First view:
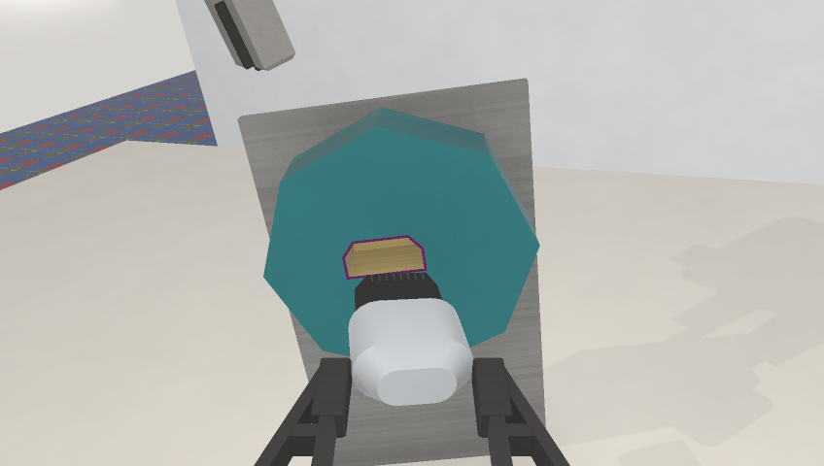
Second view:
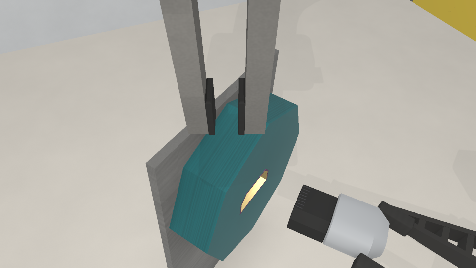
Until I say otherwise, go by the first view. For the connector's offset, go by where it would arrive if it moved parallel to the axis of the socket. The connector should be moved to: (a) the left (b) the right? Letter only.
a
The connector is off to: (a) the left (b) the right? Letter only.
b
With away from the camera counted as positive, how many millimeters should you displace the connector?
1.0 mm
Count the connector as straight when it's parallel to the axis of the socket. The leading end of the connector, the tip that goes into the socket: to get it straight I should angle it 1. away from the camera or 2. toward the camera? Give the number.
2
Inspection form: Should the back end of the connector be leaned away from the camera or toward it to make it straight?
The back end should be leaned 2° away from the camera.
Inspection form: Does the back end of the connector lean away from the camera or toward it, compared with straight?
The back end leans 2° toward the camera.
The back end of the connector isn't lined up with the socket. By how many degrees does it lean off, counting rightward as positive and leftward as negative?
+8°
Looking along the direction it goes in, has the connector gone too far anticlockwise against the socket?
No
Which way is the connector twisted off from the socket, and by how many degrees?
Clockwise, 9°
